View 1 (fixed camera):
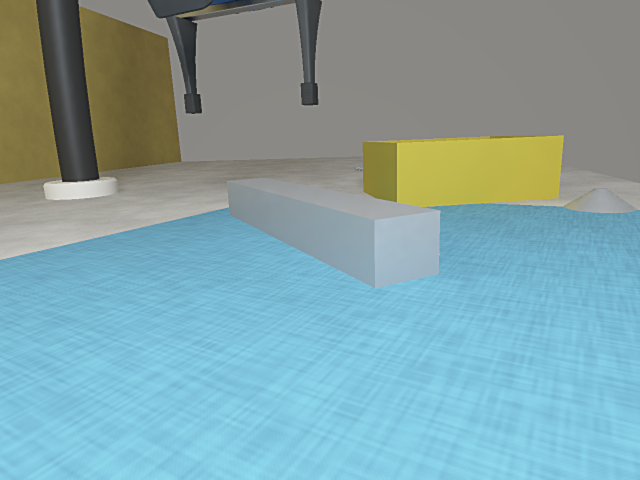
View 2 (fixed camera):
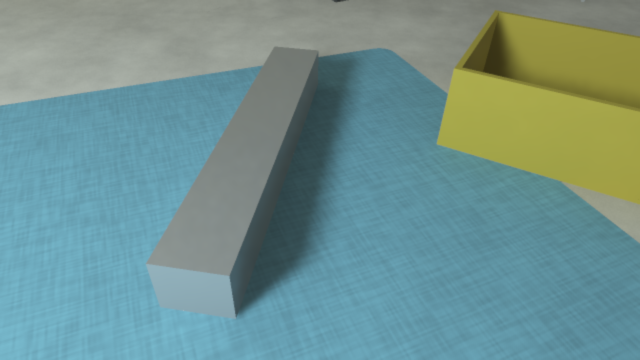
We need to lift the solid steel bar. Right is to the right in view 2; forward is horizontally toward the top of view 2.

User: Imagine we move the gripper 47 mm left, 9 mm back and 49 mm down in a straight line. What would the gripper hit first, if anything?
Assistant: Nothing
